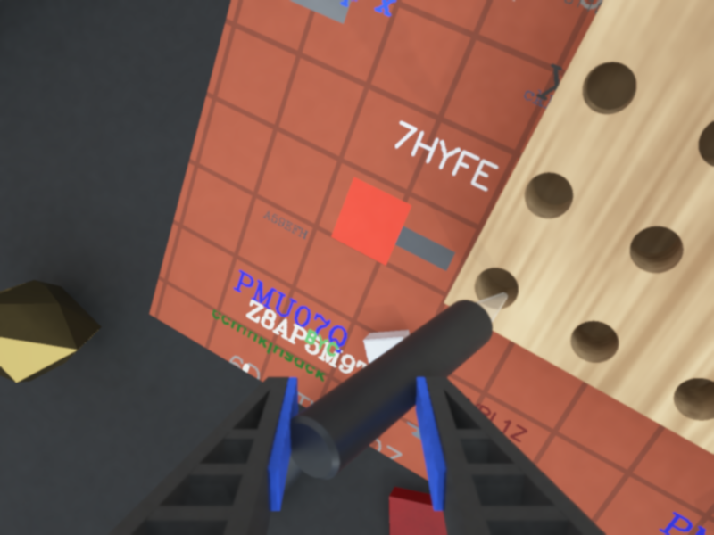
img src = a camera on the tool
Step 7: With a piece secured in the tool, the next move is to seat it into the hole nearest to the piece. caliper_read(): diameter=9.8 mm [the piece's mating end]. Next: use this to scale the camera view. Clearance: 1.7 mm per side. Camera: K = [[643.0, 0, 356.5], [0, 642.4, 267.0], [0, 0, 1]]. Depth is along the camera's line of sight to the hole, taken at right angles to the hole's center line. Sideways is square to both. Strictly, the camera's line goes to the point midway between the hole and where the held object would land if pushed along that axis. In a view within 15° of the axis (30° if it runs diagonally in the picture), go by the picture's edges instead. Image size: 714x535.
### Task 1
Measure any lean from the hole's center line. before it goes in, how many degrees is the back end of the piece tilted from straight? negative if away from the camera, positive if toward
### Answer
-9°
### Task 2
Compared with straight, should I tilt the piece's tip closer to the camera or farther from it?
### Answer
Farther from the camera.
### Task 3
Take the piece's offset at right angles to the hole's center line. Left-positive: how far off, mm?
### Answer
-3.2 mm
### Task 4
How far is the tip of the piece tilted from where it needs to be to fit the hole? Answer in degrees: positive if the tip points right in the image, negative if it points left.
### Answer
+12°
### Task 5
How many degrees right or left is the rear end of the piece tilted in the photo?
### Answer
12° left.
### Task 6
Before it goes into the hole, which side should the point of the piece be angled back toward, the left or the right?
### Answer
It should be angled back toward the left.
